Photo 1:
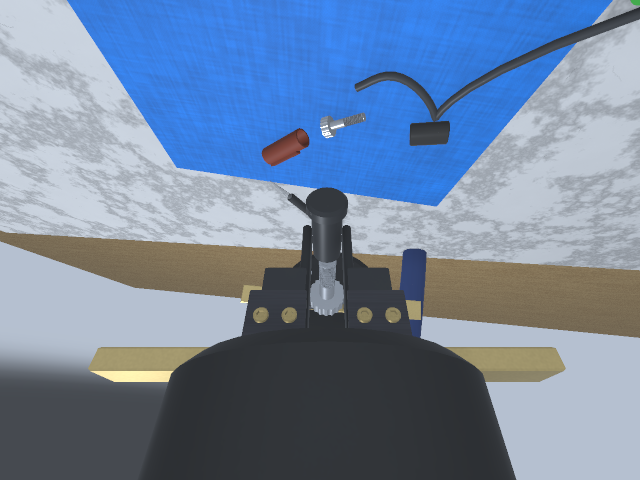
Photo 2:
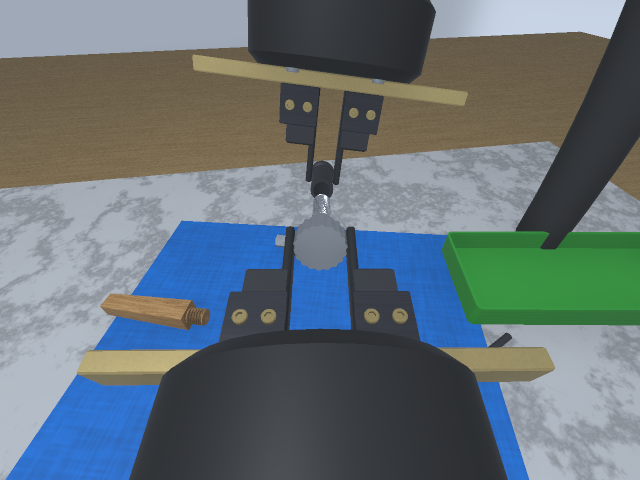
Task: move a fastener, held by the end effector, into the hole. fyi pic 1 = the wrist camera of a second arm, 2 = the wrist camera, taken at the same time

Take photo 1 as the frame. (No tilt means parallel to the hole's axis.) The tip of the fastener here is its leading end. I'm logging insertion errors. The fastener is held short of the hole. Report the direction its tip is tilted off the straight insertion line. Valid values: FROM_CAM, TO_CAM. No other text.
TO_CAM
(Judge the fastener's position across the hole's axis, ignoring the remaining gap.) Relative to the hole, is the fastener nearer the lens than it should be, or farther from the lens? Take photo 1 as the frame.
Farther
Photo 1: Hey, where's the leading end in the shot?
(327, 260)
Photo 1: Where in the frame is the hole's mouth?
(326, 251)
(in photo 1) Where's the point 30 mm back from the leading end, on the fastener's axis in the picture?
(327, 291)
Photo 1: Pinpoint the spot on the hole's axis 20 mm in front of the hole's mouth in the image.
(326, 276)
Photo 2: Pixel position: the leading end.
(321, 201)
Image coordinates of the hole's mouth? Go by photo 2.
(321, 190)
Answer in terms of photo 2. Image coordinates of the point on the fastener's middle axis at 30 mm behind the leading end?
(320, 234)
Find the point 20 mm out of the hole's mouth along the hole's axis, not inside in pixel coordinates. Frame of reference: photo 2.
(321, 206)
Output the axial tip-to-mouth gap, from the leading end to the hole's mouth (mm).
9.6 mm
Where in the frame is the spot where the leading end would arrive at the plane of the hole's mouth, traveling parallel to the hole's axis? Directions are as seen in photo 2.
(322, 194)
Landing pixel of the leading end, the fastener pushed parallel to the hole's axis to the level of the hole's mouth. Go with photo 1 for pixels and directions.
(327, 247)
